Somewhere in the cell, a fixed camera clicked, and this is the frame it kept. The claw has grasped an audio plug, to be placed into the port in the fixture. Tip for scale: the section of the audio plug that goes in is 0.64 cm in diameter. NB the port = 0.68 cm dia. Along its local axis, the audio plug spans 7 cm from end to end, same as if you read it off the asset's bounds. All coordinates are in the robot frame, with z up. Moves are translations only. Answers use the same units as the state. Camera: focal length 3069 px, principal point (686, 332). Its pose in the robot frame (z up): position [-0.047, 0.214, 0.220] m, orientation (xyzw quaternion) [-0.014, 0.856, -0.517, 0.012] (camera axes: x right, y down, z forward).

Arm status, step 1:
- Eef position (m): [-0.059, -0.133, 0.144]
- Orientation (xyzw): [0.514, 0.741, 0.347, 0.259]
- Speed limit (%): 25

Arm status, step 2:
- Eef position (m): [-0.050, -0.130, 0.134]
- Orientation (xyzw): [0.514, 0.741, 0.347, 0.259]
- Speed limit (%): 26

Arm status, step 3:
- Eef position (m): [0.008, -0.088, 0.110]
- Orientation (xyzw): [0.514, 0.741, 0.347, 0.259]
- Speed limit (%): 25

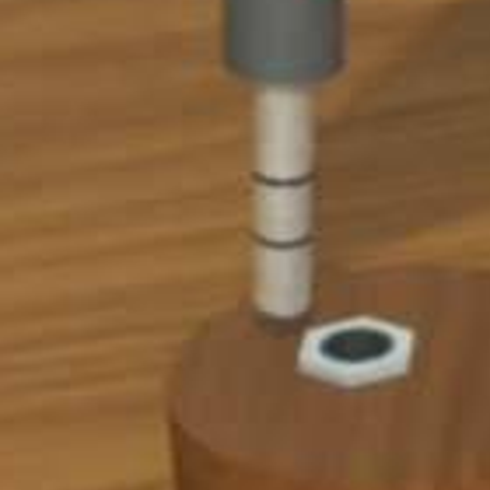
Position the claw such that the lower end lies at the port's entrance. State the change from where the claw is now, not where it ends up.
[-0.007, -0.004, -0.007]

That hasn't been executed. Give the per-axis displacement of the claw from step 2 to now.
[0.058, 0.042, -0.024]

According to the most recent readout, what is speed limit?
25%
